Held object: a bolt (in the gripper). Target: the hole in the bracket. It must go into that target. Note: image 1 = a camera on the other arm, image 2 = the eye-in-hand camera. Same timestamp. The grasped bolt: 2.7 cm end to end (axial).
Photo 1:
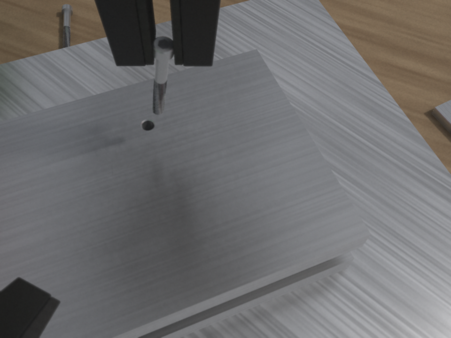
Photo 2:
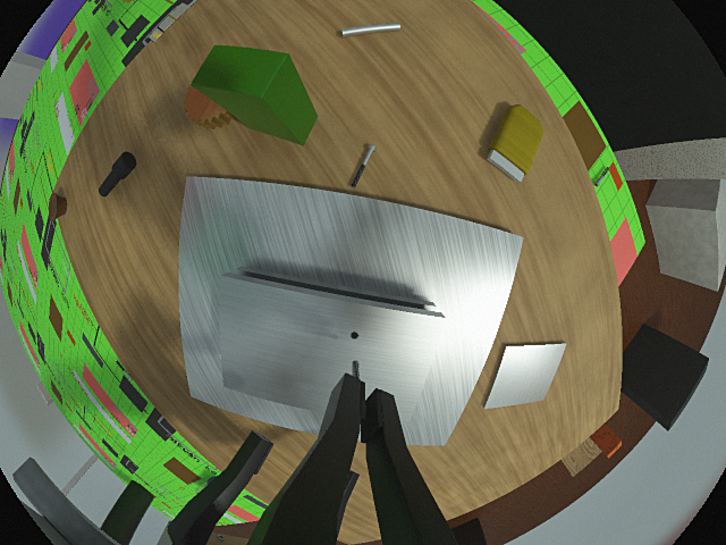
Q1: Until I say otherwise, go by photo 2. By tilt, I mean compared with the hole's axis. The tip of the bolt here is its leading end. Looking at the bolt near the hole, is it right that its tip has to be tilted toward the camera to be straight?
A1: No
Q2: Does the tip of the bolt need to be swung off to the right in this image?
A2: Yes.
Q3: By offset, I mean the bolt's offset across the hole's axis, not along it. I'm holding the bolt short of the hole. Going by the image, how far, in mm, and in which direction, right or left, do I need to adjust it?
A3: 1 mm, left
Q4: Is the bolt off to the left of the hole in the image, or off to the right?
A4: It's off to the right.
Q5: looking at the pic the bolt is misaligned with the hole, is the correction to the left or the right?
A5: to the left
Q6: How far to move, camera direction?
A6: 7 mm toward the camera.
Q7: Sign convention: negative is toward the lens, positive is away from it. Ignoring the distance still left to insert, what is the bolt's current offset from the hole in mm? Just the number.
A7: 7
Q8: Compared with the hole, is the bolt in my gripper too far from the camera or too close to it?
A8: It's too far from the camera.
